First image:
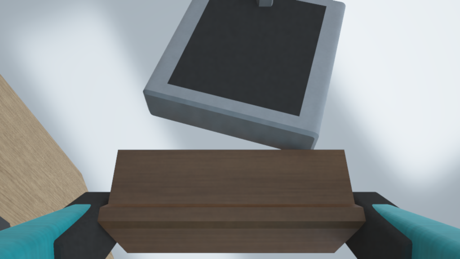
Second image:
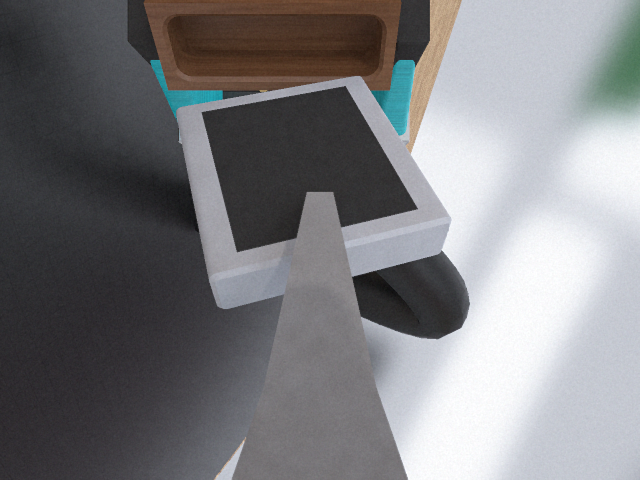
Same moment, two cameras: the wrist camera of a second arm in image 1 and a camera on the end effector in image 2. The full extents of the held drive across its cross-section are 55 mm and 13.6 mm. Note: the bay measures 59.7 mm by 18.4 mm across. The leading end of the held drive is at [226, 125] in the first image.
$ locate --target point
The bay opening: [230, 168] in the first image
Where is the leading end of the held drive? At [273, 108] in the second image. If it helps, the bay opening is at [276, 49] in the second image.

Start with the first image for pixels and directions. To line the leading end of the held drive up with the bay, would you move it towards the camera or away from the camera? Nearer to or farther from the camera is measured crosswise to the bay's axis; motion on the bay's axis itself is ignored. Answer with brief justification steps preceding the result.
The first image: leading end at [226, 125], bay at [230, 168]
The second image: leading end at [273, 108], bay at [276, 49]
Let g be the gap along the axis, d the offset away from the first image's camera, and s the offset to the right in the first image
s ≈ -1.3 mm
In the first image it looks 13.4 mm out along the axis: 0.9 g - 0.44 d = 13.4
In the second image it looks 16.3 mm out along the axis: 0.5 g - 0.86 d - 0.14 s = 16.3
Solving: g = 8.0 mm, d = -14.1 mm
Answer: away
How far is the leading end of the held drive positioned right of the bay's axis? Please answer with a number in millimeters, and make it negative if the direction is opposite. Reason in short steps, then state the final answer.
Leading end at [226, 125], bay at [230, 168]
Gap along the axis ≈ 8.0 mm
Pushed straight in, it lands at [226, 147]
Its miss has a component of 4.2 px left
Scale that way ≈ 3.18 px/mm
Offset = 4.2 / 3.18 = 1.3 mm
Answer: -1.3
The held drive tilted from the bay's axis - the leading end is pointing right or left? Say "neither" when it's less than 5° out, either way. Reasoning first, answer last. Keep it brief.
Leading end at [226, 125]
50 mm back along its center line: [265, 18]
If it were straight, that would be at [226, 15]
The difference has a component of 39.0 px right
At about 2.64 px/mm, that's 39.0 / 2.64 = 14.8 mm
Its back end leans asin(14.8 / 50) = 17° that way, so its leading end points left
Answer: left
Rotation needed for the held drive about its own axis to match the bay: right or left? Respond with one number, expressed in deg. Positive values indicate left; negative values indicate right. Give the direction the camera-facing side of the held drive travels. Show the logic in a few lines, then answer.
Across its leading end, its midline runs from [147, 104] to [311, 147]
Matched to the bay, that would run from [147, 104] to [311, 147]
So it's rolled about 0°
Answer: 0
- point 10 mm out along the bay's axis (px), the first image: [230, 142]
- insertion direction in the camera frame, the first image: [0.00, 0.85, -0.53]
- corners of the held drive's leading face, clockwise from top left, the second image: [178, 108], [358, 76], [355, 108], [187, 141]
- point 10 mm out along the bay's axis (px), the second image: [273, 69]
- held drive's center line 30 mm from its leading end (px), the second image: [300, 176]
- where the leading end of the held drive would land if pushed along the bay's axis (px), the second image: [274, 92]
